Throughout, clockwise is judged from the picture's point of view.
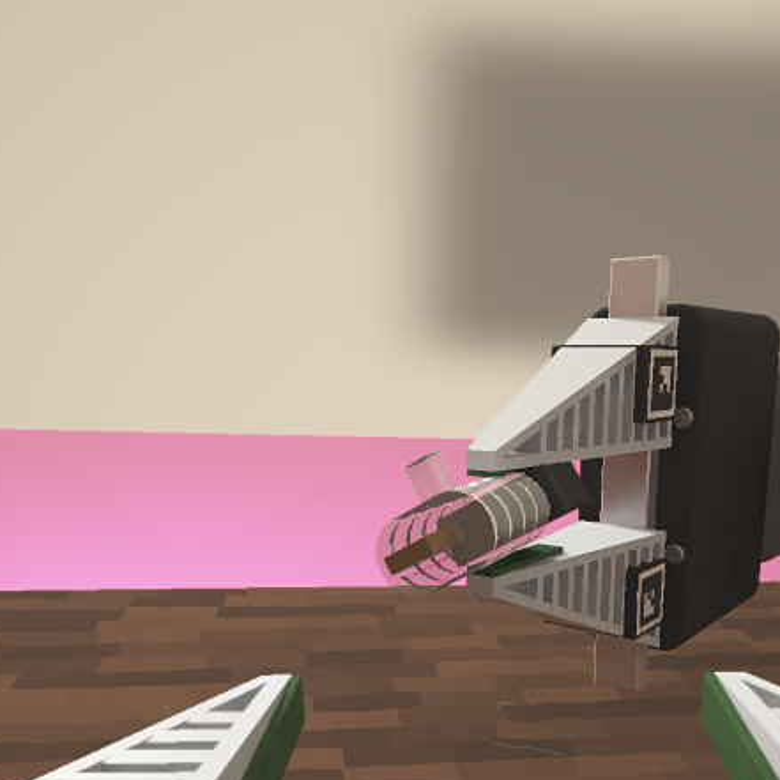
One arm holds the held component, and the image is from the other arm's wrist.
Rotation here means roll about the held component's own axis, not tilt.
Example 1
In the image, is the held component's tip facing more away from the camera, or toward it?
toward
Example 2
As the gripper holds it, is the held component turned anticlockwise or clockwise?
anticlockwise
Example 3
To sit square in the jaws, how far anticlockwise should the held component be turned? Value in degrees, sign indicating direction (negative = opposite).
-29.6
